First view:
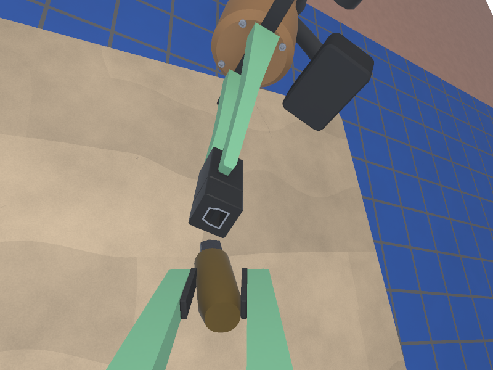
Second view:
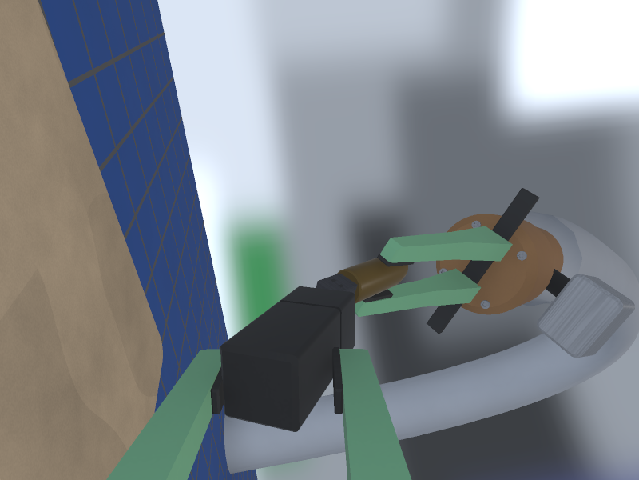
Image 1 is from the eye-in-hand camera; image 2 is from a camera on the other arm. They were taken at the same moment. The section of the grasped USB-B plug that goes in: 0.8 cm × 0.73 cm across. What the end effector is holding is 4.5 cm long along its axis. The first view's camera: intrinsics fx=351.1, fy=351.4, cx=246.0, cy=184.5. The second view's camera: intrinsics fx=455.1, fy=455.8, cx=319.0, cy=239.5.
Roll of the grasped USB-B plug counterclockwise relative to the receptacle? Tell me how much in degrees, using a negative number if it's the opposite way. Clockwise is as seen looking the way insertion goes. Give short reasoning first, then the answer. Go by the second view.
Across its leading end, its midline runs from [314, 290] to [332, 303]
Matched to the receptacle, that would run from [314, 294] to [332, 299]
So it's rolled about 20° counterclockwise
Final answer: 20
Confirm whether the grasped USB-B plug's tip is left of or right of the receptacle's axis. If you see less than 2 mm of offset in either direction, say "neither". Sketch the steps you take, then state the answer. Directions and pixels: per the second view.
Leading end at [323, 296], receptacle at [325, 316]
Gap along the axis ≈ 13.2 mm
Pushed straight in, it lands at [308, 310]
Its miss has a component of 17.6 px left
Scale that way ≈ 3.2 px/mm
Offset = 17.6 / 3.2 = 5.5 mm
Final answer: Left
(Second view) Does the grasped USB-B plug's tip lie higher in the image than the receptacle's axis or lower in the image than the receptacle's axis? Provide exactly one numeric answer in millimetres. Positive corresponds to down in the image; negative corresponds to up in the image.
-1.2
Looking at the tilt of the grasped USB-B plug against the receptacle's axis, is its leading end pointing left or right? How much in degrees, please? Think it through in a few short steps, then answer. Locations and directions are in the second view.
Leading end at [323, 296]
30 mm back along its center line: [376, 275]
If it were straight, that would be at [349, 272]
The difference has a component of 28.1 px right
At about 2.58 px/mm, that's 28.1 / 2.58 = 10.9 mm
Its tail end leans asin(10.9 / 30) = 21° that way, so its leading end points left
Final answer: Left, 21°
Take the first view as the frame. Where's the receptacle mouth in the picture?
[215, 217]
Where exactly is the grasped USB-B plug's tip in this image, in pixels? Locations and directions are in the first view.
[209, 249]
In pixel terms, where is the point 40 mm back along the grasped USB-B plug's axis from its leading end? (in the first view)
[220, 307]
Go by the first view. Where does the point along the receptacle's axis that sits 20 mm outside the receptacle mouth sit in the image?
[211, 250]
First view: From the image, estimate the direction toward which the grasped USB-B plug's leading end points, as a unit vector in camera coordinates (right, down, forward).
[-0.18, -0.24, 0.95]
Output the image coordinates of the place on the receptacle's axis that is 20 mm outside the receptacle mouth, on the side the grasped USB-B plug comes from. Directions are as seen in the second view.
[345, 295]
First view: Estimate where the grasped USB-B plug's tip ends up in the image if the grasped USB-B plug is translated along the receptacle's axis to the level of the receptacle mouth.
[211, 227]
